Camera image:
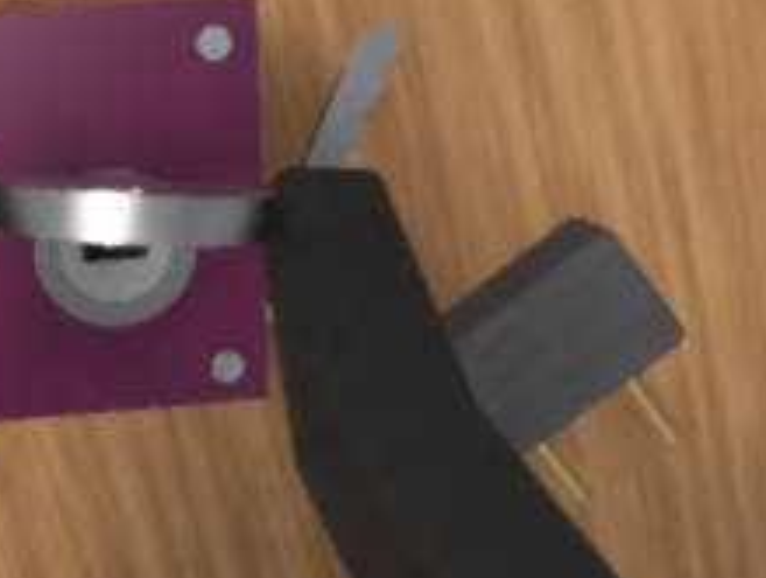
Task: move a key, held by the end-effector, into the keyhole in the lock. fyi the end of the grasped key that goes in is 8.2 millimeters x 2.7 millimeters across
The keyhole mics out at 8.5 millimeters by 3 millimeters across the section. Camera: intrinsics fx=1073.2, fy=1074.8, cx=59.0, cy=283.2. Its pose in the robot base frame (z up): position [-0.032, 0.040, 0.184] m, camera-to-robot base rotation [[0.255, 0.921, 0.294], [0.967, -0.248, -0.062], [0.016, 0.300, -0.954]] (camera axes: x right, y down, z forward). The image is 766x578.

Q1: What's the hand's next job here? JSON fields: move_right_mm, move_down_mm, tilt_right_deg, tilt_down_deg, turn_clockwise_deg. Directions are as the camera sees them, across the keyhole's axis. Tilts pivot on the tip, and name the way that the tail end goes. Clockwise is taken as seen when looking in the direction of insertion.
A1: {"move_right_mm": 0.7, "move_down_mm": 8.9, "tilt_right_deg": 2, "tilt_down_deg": 9, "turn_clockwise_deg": -8}
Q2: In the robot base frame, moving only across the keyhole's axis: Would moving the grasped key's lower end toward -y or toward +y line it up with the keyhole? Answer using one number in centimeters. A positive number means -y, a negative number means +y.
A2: 0.2
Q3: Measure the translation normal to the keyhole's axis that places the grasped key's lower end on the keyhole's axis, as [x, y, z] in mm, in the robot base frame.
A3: [8.8, -1.6, 0.0]
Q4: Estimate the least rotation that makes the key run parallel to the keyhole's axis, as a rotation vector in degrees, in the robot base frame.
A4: [1, 9, 0]
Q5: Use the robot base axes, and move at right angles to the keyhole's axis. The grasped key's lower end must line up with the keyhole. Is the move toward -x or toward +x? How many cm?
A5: 0.9 cm +x
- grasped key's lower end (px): (111, 181)
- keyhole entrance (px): (115, 249)
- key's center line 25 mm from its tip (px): (119, 194)
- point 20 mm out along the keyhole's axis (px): (127, 298)
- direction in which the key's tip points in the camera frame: [0.01, -0.15, 0.99]
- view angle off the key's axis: 4°
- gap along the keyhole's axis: 0.0 cm
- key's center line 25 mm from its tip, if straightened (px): (126, 232)
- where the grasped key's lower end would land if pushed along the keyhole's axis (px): (110, 180)
